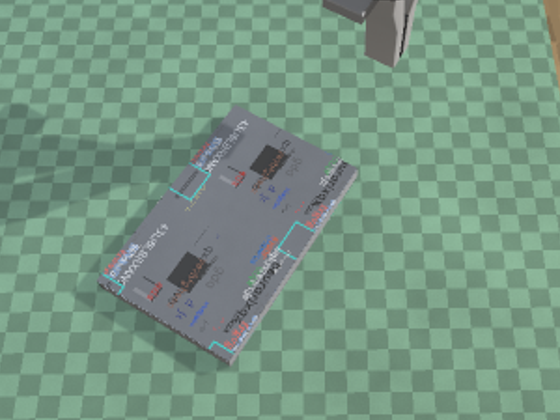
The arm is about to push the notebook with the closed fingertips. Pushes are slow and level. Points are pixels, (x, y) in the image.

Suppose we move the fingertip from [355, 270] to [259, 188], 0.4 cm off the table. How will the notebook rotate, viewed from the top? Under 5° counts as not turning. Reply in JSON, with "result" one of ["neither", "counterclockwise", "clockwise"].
{"result": "counterclockwise"}
